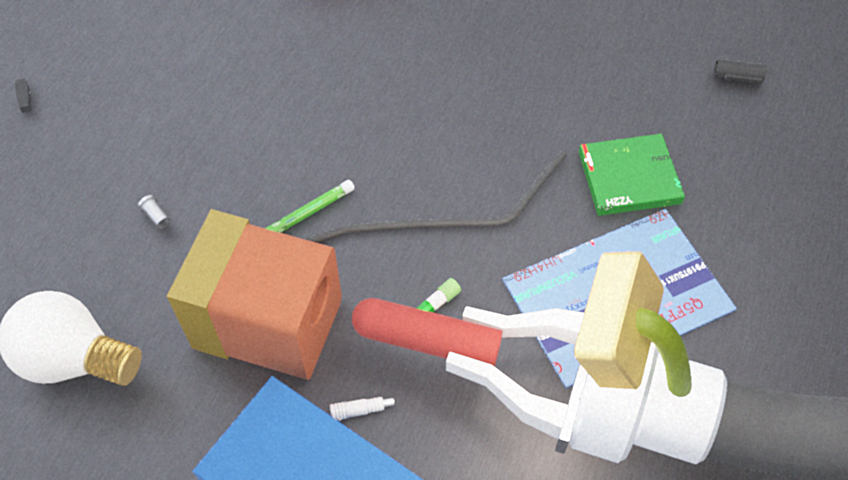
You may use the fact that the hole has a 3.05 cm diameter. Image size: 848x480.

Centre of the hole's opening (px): (320,301)
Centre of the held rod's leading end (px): (353,313)
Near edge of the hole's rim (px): (314,299)
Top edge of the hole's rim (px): (327,277)
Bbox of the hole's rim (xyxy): [311, 277, 328, 324]
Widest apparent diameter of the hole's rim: 49 px
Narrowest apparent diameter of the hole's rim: 12 px
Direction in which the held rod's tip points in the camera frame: [-0.96, -0.23, 0.15]
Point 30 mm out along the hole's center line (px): (365,314)
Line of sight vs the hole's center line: 76°
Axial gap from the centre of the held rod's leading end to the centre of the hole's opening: 21.4 mm
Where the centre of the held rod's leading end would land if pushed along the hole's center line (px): (321,304)

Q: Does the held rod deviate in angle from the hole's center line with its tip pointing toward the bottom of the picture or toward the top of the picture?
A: Down

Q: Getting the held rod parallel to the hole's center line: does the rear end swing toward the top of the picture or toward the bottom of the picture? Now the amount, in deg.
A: Down, 2°

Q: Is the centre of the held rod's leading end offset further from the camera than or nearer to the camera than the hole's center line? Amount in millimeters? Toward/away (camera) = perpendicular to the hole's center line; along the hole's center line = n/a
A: Unclear from this view: somewhere between 1.0 mm further and 13.0 mm further. A closer look or another angle would help.

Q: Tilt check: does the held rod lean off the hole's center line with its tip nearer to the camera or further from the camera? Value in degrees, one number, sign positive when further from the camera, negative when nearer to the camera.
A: -1
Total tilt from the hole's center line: 2°
